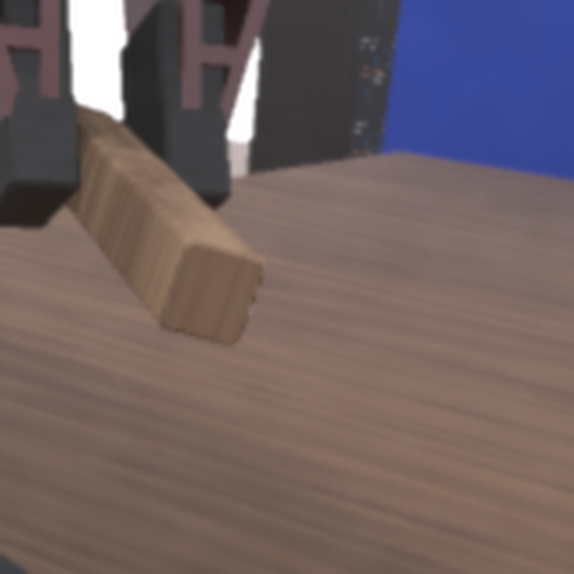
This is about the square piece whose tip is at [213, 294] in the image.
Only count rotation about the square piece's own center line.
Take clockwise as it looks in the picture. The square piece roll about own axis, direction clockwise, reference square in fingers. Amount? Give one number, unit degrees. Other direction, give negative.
10
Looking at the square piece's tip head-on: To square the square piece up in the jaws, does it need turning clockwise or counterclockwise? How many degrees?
Counterclockwise, 10 deg
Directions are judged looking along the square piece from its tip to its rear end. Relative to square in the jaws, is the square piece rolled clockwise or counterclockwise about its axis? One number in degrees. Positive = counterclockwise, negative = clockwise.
-10
